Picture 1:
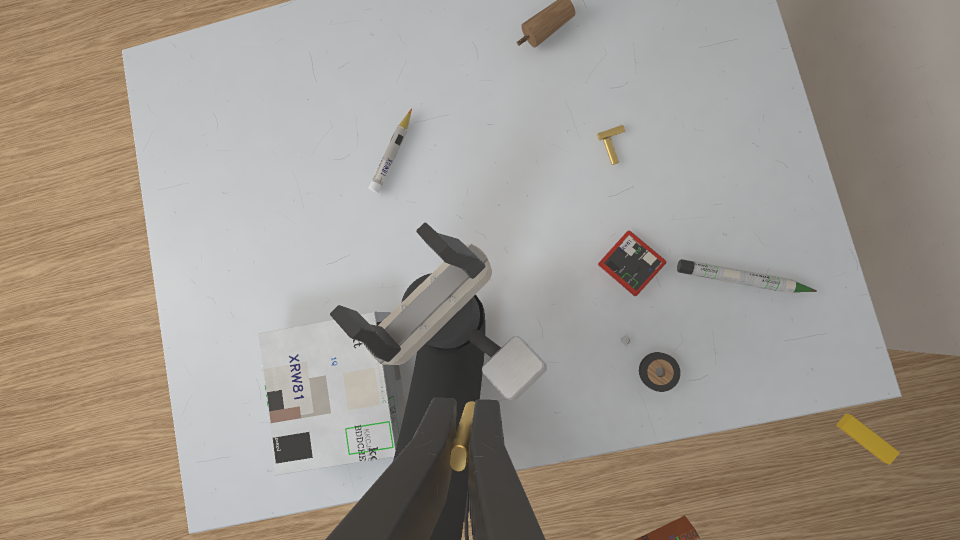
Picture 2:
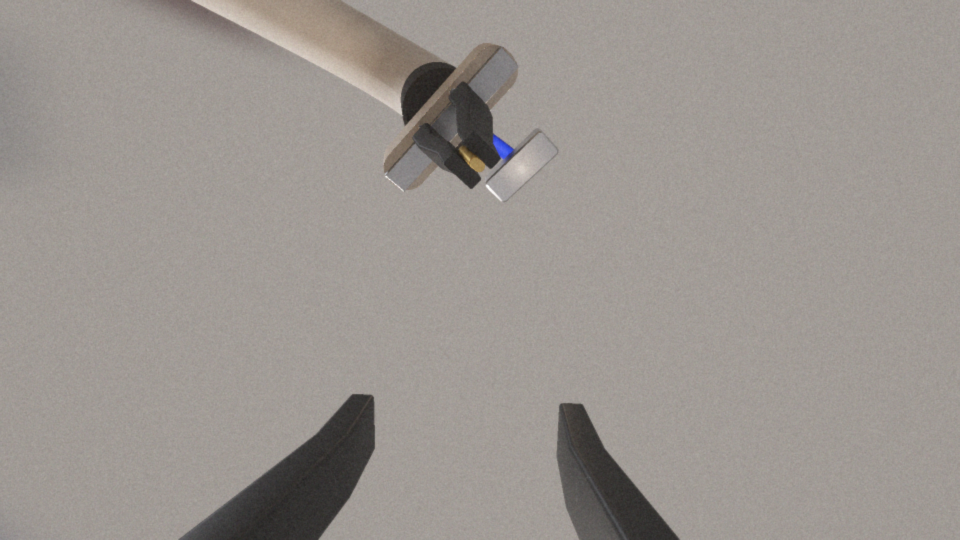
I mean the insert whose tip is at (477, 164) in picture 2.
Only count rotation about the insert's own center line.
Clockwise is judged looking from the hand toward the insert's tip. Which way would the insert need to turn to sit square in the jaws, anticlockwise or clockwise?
Anticlockwise

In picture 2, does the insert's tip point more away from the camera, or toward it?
Toward

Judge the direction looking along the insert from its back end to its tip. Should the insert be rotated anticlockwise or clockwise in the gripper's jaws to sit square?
Anticlockwise

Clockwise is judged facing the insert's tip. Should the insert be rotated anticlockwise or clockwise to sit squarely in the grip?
Clockwise
